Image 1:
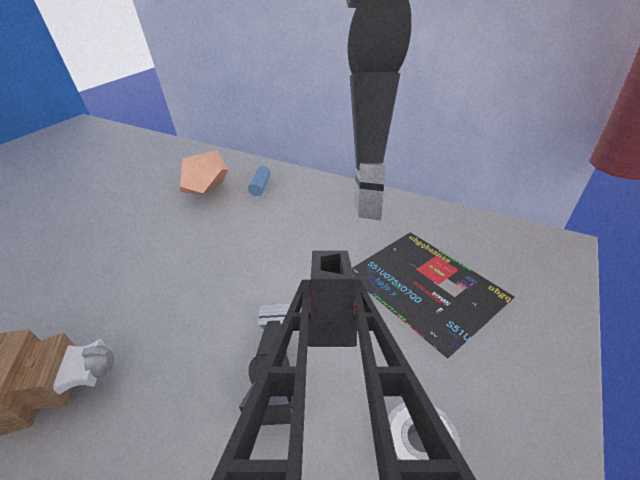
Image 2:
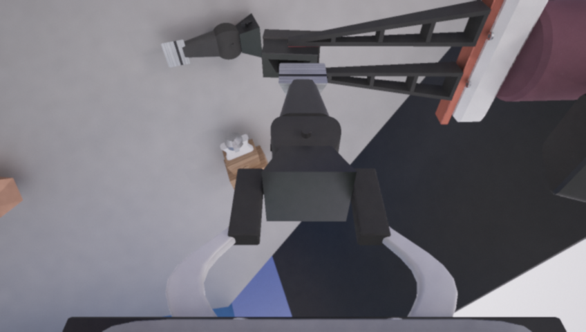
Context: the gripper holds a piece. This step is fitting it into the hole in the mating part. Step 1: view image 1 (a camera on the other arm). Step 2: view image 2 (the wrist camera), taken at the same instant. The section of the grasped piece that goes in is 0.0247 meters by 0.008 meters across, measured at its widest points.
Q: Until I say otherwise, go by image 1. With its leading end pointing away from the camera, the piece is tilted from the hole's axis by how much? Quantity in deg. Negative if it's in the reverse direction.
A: +4.2
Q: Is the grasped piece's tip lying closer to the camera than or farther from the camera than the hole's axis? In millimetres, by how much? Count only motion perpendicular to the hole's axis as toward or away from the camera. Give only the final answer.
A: 7.9 mm closer
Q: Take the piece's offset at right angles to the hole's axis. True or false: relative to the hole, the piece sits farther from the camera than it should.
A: False
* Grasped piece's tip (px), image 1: (366,211)
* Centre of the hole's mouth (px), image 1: (331,263)
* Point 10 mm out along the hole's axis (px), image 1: (331,241)
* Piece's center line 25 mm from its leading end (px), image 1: (369,146)
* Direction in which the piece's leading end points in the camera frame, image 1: [-0.01, 0.93, 0.36]
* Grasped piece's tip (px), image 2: (302,69)
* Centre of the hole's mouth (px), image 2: (289,66)
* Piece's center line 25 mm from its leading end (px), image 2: (303,96)
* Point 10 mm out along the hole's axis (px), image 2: (288,75)
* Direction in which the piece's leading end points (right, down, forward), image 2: [0.00, -0.73, 0.68]
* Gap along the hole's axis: 25.0 mm
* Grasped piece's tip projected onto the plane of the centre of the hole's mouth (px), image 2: (304,47)
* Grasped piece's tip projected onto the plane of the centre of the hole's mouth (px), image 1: (363,270)
